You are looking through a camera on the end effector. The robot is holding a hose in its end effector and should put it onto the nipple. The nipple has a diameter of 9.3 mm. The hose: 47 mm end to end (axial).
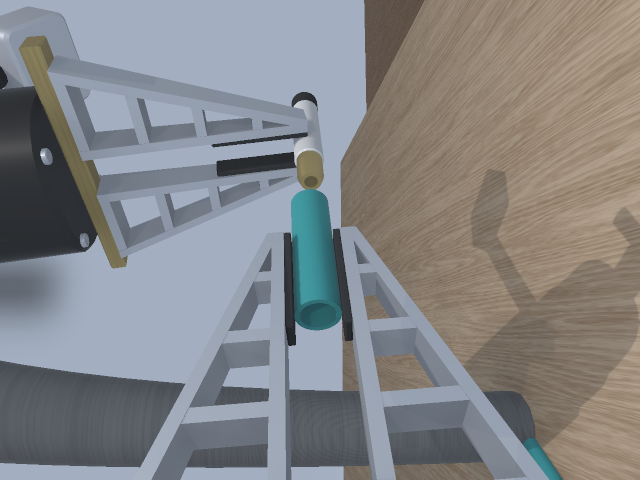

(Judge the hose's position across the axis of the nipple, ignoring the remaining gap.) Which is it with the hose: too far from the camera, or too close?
Too far from the camera, 2 mm.
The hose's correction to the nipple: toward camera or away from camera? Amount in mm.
Toward camera, 2 mm.
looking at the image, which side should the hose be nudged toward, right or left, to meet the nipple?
right
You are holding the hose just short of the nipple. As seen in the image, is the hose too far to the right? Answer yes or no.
No
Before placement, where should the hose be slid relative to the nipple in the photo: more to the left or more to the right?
It should be slid more to the right.
